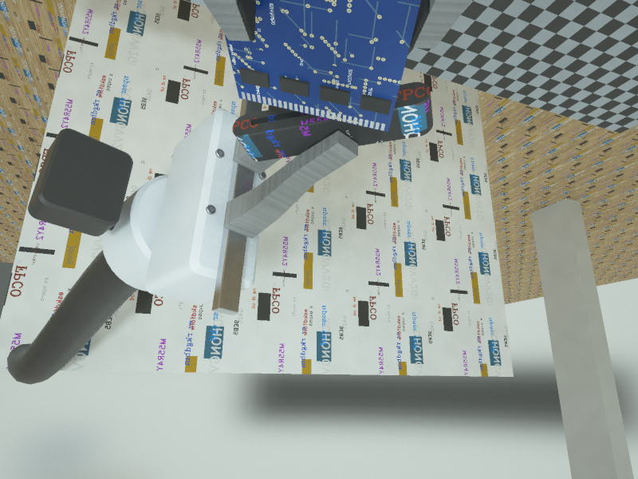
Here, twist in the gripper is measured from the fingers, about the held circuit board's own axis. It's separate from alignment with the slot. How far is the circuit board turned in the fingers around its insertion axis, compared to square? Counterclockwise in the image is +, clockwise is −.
-13°
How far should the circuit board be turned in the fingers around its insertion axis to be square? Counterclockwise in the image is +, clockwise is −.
13°
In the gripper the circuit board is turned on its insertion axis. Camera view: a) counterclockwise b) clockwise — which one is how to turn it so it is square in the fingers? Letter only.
a
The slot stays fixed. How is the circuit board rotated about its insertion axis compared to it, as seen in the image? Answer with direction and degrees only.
clockwise 14 degrees
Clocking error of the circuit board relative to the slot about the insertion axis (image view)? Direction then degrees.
CW 14 deg
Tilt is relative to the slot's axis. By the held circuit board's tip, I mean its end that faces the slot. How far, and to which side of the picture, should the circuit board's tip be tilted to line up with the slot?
16° to the right
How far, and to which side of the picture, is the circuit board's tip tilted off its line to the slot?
16° to the left
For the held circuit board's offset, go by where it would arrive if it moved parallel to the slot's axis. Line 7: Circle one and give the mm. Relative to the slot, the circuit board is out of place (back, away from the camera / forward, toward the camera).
Forward, toward the camera, 11.6 mm
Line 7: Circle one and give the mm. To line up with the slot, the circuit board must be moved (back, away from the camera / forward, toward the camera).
Back, away from the camera, 11.6 mm
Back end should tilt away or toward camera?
away
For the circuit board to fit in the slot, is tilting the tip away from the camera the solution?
No
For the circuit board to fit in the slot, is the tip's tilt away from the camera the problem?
Yes
